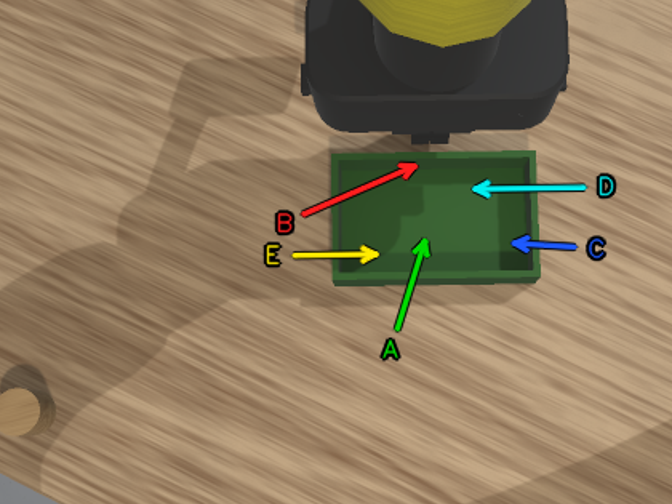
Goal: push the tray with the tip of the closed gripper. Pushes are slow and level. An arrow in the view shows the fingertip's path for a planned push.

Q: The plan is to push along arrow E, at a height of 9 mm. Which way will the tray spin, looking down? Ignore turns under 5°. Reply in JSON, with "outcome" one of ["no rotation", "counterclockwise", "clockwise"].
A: {"outcome": "counterclockwise"}
